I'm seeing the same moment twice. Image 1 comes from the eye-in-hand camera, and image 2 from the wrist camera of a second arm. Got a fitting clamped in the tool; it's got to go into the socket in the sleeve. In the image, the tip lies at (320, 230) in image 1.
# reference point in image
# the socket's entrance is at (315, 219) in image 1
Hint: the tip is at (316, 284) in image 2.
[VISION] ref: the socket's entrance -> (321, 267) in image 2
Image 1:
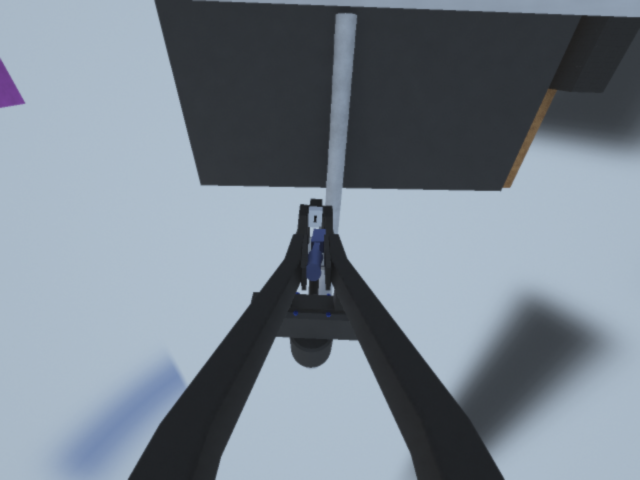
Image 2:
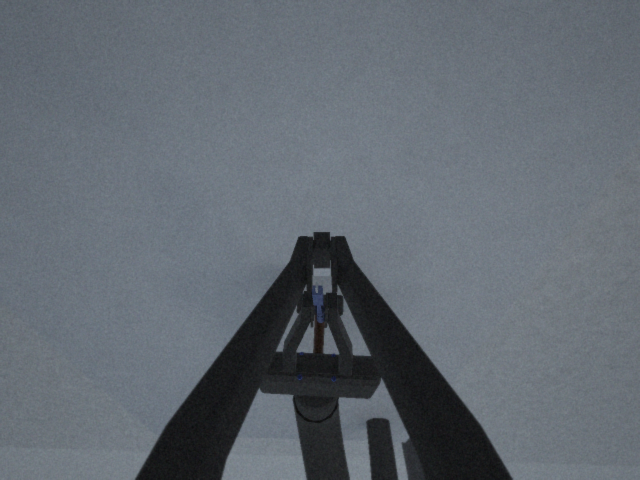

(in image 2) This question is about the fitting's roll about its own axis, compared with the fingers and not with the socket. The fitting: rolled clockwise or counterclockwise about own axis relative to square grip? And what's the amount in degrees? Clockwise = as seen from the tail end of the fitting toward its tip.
Can't tell exactly from this view: somewhere between 24° clockwise and 11° counterclockwise. A closer look or another angle would help.
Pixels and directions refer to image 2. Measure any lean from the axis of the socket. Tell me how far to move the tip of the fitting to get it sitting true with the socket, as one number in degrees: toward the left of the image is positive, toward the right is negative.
-4°
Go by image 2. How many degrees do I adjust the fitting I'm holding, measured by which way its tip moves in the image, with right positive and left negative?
4°
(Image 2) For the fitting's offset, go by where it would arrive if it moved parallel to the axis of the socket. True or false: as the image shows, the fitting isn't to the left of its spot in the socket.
False
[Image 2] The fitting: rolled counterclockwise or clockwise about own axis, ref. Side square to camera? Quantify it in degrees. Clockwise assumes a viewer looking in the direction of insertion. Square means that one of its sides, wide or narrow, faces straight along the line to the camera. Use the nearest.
Can't tell exactly from this view: somewhere between 16° clockwise and 21° counterclockwise. A closer look or another angle would help.
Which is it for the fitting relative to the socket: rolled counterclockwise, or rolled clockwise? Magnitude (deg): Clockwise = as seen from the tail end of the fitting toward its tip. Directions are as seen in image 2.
Unclear from this view: somewhere between 19° clockwise and 17° counterclockwise. A closer look or another angle would help.
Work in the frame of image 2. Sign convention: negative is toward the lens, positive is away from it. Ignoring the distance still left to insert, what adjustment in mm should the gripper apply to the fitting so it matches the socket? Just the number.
-2.3
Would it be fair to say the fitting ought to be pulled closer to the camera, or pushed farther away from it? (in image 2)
pulled
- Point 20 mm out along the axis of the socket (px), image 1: (314, 232)
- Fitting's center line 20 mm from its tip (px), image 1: (317, 247)
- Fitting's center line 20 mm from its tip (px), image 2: (318, 301)
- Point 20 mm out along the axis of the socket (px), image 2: (322, 287)
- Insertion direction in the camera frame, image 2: [-0.01, -0.69, -0.72]
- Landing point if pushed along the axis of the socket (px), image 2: (315, 264)
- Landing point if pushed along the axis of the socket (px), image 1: (320, 216)
